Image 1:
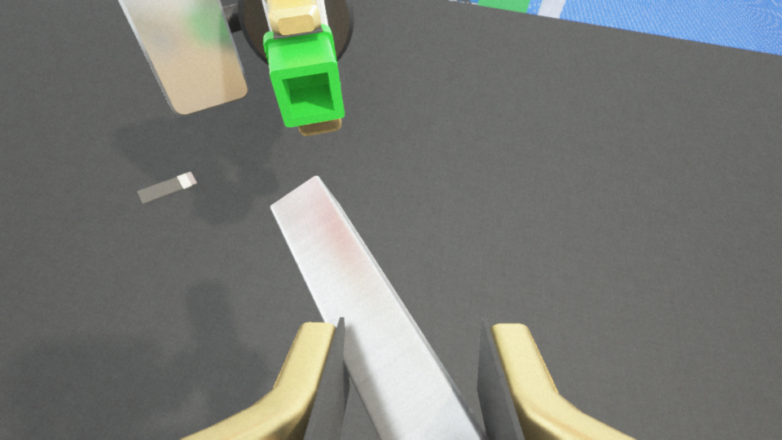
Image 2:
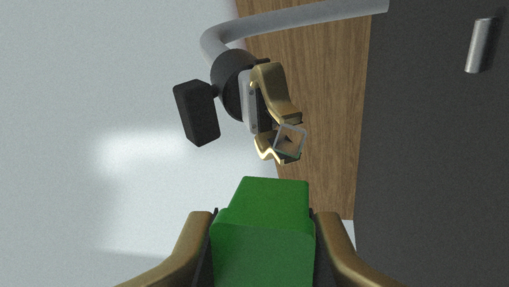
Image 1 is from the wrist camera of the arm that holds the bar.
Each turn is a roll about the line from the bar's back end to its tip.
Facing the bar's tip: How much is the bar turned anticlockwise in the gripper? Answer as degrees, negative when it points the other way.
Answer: -17
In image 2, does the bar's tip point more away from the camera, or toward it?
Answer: toward
